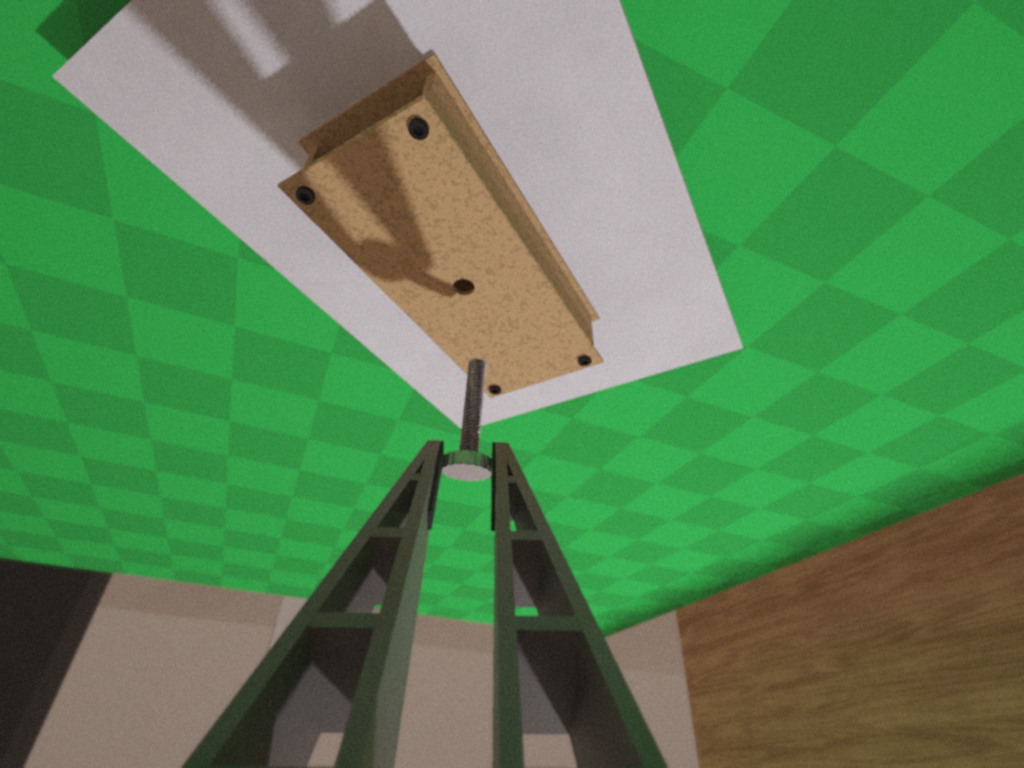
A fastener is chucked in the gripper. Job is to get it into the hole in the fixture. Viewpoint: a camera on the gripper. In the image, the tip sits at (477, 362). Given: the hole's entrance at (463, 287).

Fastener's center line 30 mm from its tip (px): (468, 451)
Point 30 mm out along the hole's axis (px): (455, 358)
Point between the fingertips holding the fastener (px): (468, 449)
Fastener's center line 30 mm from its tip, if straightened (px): (471, 444)
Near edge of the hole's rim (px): (464, 278)
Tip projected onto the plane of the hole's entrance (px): (481, 313)
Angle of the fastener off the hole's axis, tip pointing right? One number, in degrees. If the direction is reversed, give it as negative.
+1
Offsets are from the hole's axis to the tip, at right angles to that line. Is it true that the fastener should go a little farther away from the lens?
No
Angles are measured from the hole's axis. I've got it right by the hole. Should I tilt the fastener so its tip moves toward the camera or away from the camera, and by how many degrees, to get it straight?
Tip away from the camera, 9°
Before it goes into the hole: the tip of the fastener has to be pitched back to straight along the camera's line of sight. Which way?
Away from the lens
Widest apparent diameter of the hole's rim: 23 px
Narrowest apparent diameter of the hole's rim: 16 px
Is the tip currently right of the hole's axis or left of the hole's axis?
Right
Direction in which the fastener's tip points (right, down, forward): [0.06, -0.88, 0.47]
